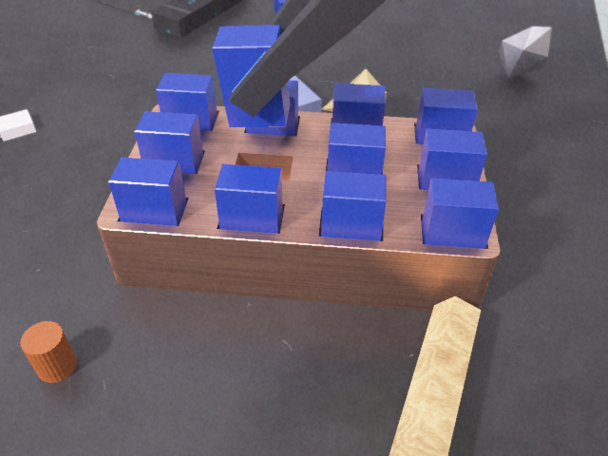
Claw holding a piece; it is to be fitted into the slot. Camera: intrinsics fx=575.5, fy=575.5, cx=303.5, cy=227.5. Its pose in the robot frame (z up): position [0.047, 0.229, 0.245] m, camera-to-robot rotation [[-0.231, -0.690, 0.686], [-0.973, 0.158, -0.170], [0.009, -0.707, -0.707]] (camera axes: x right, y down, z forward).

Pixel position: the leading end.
(260, 116)
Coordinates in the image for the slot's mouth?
(263, 166)
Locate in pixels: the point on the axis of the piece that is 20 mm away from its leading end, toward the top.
(254, 83)
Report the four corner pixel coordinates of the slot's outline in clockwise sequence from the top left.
(238, 152), (293, 156), (289, 180), (231, 176)
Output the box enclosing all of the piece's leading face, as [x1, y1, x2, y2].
[230, 105, 289, 127]
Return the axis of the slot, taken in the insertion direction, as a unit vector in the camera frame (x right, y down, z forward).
[-0.01, 0.71, 0.71]
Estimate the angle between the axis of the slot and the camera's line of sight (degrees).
51°
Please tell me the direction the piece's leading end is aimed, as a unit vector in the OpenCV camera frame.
[0.08, 0.67, 0.74]
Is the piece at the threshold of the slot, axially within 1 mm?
No
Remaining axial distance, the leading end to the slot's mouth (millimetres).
32 mm
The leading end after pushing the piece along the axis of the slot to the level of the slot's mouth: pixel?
(262, 166)
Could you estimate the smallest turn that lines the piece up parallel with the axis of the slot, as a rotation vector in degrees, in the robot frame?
[6, 2, 0]
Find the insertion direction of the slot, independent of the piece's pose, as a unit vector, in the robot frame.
[0.00, 0.00, -1.00]
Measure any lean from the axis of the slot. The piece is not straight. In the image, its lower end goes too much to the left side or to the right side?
right
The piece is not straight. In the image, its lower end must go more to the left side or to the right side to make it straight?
left
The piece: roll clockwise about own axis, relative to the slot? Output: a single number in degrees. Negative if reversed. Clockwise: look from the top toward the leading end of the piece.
0
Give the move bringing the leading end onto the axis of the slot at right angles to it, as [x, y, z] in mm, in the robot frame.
[-0.2, -0.1, 0.0]
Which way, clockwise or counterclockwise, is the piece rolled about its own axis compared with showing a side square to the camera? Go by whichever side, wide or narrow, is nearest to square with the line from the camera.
Clockwise
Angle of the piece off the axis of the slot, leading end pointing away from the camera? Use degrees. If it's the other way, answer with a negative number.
3
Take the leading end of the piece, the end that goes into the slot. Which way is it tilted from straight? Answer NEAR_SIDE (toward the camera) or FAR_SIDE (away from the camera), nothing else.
FAR_SIDE
